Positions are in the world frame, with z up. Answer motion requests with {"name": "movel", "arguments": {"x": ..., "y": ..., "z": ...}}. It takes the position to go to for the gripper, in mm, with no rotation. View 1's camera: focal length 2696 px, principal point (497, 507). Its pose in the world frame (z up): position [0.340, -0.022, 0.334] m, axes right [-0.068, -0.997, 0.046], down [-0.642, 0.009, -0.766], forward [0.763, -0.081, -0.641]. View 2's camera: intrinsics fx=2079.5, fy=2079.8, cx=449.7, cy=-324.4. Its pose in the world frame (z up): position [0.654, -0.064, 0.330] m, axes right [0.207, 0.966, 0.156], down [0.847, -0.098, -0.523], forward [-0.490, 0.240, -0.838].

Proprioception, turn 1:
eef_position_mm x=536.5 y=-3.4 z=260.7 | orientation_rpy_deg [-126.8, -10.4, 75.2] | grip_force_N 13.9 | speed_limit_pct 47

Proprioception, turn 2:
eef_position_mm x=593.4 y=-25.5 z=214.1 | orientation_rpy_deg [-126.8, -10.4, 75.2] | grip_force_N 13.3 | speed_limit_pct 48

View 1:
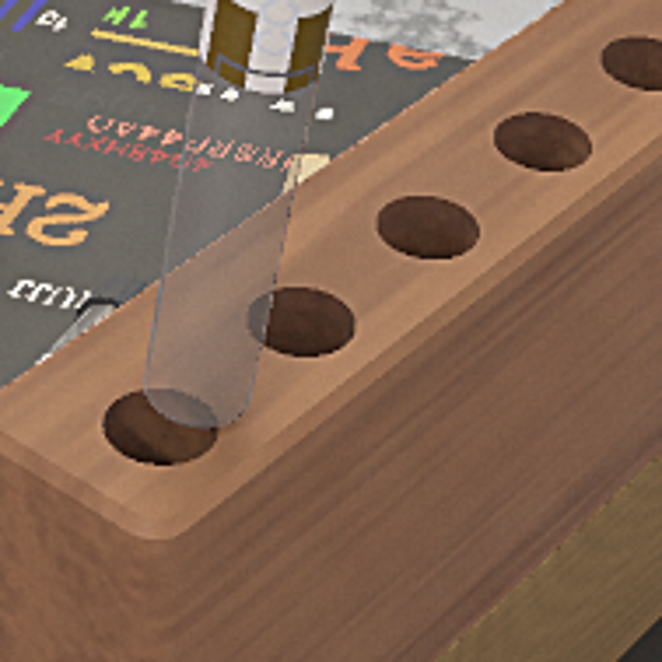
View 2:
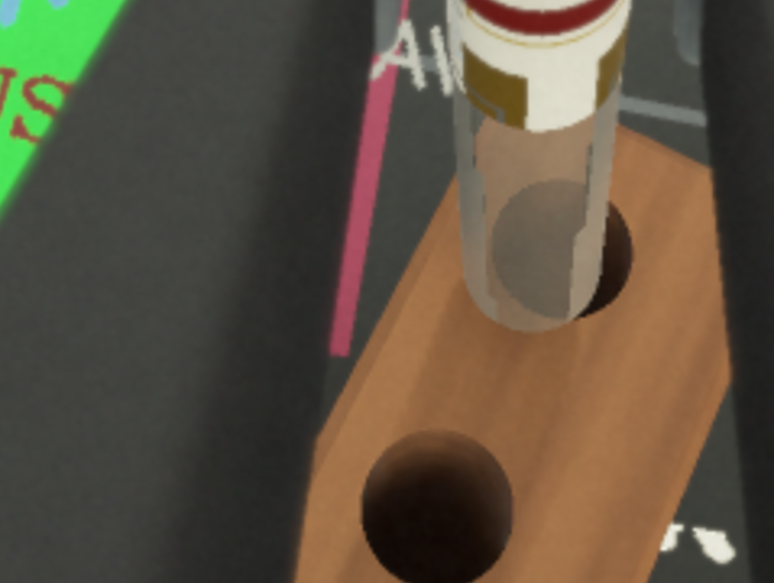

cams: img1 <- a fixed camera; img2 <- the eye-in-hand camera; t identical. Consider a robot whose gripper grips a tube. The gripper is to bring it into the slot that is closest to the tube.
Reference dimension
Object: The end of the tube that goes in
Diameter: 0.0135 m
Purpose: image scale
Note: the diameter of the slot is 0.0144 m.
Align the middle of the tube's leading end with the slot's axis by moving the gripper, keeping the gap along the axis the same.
{"name": "movel", "arguments": {"x": 591.1, "y": -21.4, "z": 214.3}}

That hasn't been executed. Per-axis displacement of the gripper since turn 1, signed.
x=56.9 y=-22.1 z=-46.6

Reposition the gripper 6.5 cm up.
{"name": "movel", "arguments": {"x": 593.4, "y": -25.5, "z": 279.1}}
